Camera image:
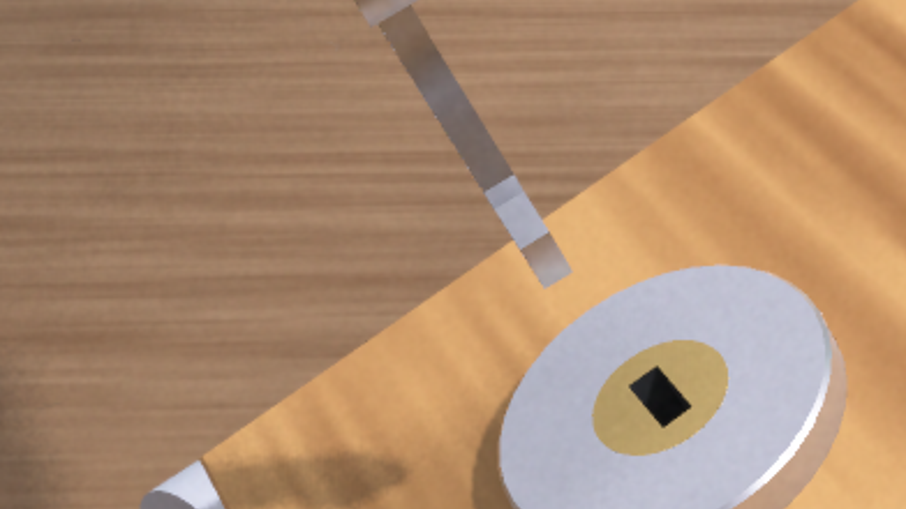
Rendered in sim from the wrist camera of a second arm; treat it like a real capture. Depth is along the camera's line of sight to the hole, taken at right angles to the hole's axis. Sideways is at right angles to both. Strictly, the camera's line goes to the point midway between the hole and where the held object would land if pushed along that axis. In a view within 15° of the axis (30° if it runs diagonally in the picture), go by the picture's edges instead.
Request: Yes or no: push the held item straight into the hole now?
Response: No. Turn the held item 4° anticlockwise, as seen from its back end. Shift the held item 2 mm to the right and 2 mm further from the camera. Then slide it straight in.
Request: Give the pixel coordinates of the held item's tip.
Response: (554, 274)
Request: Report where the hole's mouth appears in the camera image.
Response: (660, 396)
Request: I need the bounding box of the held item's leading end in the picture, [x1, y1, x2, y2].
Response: [536, 259, 573, 289]
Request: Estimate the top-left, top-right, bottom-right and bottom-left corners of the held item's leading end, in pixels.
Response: (536, 276), (564, 259), (573, 272), (544, 289)
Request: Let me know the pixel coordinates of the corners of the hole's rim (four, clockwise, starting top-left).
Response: (628, 386), (657, 365), (692, 407), (663, 428)
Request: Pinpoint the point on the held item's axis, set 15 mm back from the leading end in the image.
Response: (463, 127)
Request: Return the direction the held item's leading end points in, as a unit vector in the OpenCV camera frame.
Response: [0.29, 0.65, 0.71]
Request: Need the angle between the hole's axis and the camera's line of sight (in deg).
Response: 48
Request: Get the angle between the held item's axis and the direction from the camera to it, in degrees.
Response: 53
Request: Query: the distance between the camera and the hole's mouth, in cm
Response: 16.8 cm
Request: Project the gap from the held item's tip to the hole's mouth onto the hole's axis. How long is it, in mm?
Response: 18 mm
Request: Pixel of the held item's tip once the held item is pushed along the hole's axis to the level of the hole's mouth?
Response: (651, 419)
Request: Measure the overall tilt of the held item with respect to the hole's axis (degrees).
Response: 2
